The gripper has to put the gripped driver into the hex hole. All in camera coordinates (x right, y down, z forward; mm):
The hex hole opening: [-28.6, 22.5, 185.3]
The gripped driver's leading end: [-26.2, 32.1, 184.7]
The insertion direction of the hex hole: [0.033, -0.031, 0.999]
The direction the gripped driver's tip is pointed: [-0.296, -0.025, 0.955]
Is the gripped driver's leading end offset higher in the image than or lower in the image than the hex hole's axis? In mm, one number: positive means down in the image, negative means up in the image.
9.5

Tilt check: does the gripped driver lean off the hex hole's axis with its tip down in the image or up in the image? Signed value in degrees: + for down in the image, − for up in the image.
0.3

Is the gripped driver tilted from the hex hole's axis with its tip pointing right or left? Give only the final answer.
Left
